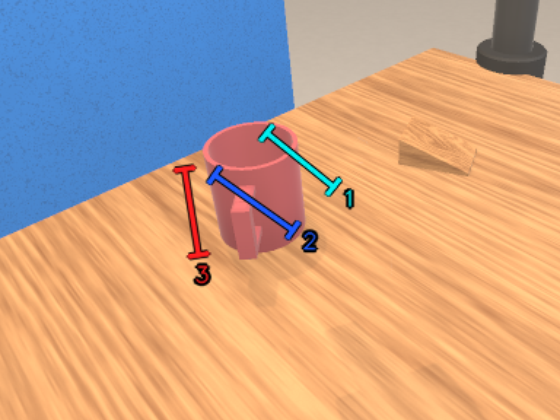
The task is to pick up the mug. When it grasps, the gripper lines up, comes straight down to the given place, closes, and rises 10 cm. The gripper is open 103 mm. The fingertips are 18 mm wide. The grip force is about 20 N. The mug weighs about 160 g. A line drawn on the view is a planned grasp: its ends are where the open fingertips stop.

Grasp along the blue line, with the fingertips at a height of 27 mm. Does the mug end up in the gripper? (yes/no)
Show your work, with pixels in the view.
Open fingertips: (214, 175) and (292, 230)
Way in: clear.
The fingers overlap it by 48 mm from their tips.
Width at the pads: 68 mm
Once gripped, the pads press on it head-on.
Weight: about 160 g
Center of mass: (257, 196), 4 mm horizontally from the middle of where it's gripped
The pads can hold that.
Answer: yes
